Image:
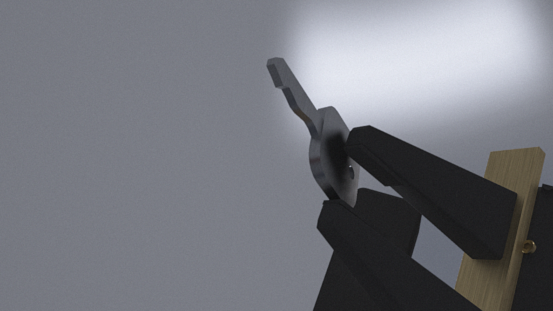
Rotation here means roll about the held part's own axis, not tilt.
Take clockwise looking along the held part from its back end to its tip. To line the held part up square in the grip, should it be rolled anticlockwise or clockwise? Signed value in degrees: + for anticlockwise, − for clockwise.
16
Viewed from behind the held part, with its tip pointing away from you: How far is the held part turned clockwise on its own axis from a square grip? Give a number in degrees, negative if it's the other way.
16
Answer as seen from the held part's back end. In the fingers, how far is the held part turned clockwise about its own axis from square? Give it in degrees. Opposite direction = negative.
16
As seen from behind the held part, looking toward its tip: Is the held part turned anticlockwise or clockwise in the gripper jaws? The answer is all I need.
clockwise
